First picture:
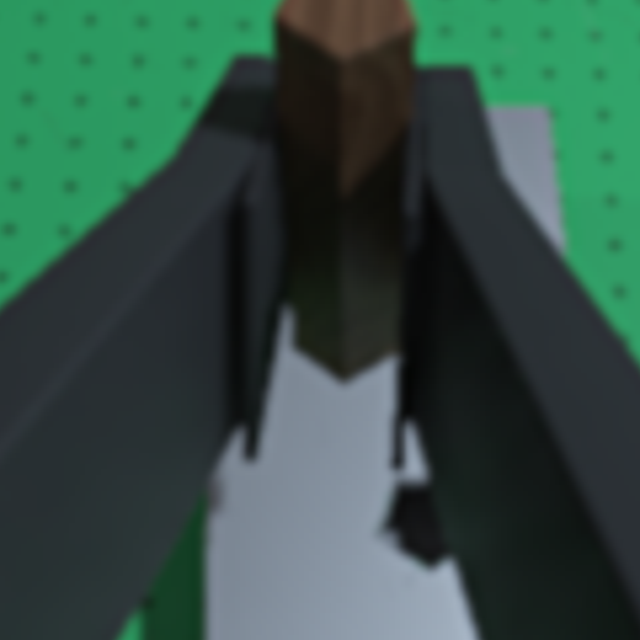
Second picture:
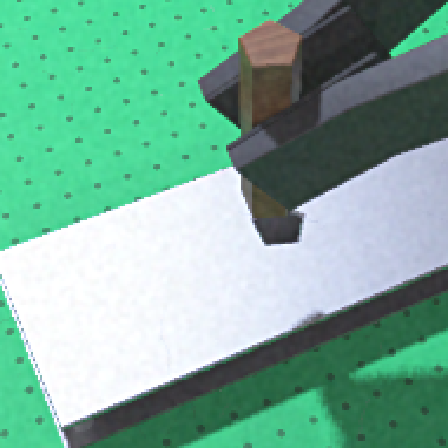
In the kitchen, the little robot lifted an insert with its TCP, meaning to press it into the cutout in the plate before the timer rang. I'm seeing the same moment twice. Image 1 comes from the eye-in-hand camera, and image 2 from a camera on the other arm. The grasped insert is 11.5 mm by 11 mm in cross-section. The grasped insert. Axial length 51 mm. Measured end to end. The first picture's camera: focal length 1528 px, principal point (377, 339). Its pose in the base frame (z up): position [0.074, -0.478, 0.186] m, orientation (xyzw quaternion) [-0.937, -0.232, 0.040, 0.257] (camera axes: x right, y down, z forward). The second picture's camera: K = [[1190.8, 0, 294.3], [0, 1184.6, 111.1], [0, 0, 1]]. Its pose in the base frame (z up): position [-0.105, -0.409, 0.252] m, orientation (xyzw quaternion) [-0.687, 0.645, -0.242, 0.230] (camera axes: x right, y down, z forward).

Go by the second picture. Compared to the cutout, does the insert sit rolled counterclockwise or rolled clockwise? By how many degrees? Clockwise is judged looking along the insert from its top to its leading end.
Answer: 5° clockwise
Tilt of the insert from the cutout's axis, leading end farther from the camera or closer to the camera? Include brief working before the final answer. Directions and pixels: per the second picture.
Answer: Leading end at (268, 198)
50 mm back along its center line: (271, 47)
If it were straight, that would be at (273, 40)
The difference has a component of 7.3 px closer to the camera
At about 4.12 px/mm, that's 7.3 / 4.12 = 1.8 mm
Its top leans asin(1.8 / 50) = 2° that way, so its leading end points farther from the camera
=> farther
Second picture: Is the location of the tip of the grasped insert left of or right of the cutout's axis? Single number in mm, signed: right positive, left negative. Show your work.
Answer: Leading end at (268, 198), cutout at (279, 224)
Gap along the axis ≈ 29.6 mm
Pushed straight in, it lands at (266, 271)
Its miss has a component of 11.3 px left
Scale that way ≈ 4.26 px/mm
Offset = 11.3 / 4.26 = 2.7 mm
=> -2.7
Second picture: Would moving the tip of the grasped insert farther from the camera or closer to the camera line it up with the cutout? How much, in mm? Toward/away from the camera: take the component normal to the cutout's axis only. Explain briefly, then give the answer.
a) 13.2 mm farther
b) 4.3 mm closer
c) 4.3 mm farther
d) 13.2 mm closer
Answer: The second picture: leading end at (268, 198), cutout at (279, 224)
The first picture: leading end at (346, 338), cutout at (427, 519)
Let g be the gap along the axis, d the offset away from the second picture's camera, and s the offset to the right in the second picture
s ≈ -2.7 mm
In the second picture it looks 5.4 mm out along the axis: 0.55 g + 0.83 d + 0.01 s = 5.4
In the first picture it looks -12.1 mm across the axis (right is positive): 0.97 d - 0.26 s = -12.1
Solving: g = 29.8 mm, d = -13.2 mm
=> a
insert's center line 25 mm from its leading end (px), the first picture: (346, 198)
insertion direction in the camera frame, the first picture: [-0.04, 0.50, 0.87]
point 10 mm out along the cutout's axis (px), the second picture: (280, 200)
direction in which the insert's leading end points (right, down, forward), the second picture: [-0.03, 0.60, 0.80]
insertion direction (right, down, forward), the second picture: [-0.04, 0.63, 0.78]
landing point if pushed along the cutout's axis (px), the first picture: (340, 457)
